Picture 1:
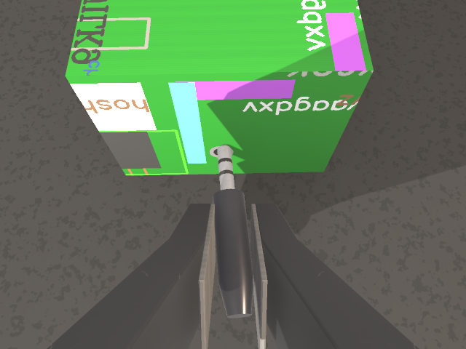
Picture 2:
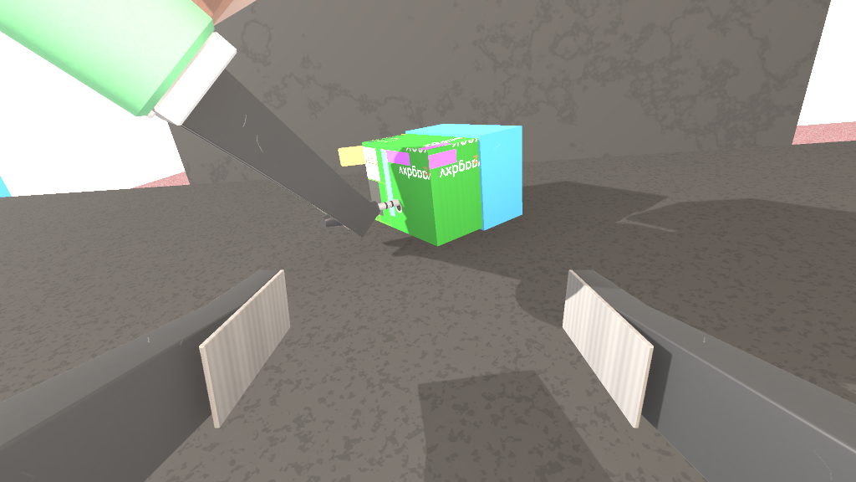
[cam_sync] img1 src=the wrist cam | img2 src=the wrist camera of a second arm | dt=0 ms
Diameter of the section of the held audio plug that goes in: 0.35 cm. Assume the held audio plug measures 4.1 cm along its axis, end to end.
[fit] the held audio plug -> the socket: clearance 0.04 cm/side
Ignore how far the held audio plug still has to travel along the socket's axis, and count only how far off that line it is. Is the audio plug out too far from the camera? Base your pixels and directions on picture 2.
No
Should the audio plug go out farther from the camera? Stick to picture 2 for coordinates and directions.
Yes
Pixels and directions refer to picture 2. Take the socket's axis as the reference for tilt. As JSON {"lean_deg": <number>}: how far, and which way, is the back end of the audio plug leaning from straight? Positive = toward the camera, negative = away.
{"lean_deg": 5}
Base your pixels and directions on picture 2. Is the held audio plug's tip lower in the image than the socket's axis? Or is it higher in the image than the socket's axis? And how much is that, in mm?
Higher, 2.4 mm
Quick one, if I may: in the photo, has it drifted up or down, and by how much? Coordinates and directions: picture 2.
Up, 2.4 mm
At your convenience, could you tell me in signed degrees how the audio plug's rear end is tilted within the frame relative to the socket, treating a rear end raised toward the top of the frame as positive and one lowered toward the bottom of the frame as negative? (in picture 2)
+2°
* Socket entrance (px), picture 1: [221, 152]
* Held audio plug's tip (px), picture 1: [223, 147]
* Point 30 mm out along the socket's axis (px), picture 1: [222, 265]
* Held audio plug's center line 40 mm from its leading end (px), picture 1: [238, 308]
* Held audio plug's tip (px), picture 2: [398, 202]
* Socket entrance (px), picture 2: [398, 207]
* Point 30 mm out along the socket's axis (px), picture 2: [345, 224]
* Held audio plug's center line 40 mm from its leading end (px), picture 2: [326, 221]
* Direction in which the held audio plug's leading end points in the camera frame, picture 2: [0.76, -0.27, 0.60]
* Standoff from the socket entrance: 0.3 mm
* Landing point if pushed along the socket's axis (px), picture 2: [398, 202]
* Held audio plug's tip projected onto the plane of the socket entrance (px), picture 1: [223, 146]
